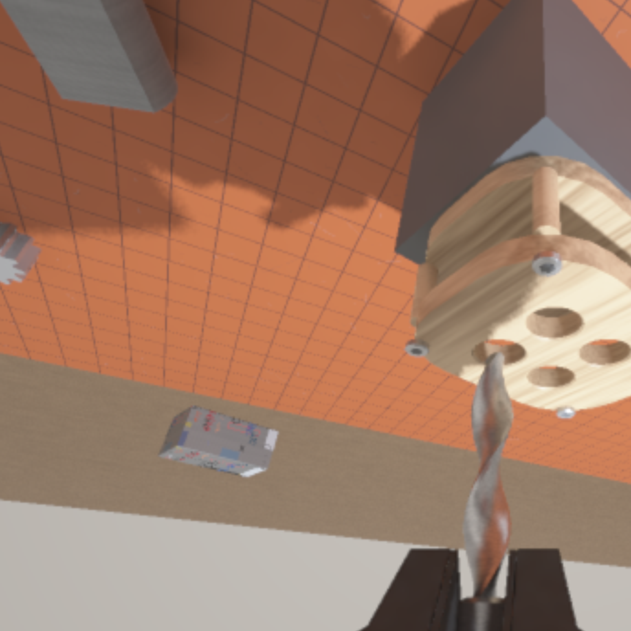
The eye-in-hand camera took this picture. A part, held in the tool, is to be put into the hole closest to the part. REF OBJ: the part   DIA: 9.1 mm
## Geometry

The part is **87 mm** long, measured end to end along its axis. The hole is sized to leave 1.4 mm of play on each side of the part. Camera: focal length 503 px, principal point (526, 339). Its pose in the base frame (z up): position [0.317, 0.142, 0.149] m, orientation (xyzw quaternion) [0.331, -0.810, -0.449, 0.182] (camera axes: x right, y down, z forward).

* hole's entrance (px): (499, 354)
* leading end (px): (494, 361)
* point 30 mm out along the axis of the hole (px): (494, 485)
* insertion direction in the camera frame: [0.00, -0.85, 0.53]
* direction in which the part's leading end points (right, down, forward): [0.00, -0.85, 0.53]
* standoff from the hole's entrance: 2.3 mm
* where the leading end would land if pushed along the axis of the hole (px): (494, 353)
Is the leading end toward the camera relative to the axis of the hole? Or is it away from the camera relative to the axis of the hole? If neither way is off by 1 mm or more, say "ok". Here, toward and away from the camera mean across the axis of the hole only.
ok
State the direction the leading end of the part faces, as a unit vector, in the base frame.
[0.00, 0.00, -1.00]
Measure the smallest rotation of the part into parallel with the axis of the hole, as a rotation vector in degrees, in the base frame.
[0, 0, 0]
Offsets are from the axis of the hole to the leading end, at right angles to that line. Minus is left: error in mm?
-1.1 mm
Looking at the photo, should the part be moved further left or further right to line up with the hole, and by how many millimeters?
Further right, 1.1 mm
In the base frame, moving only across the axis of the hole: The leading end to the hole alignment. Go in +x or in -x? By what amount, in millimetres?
-x, 1.0 mm
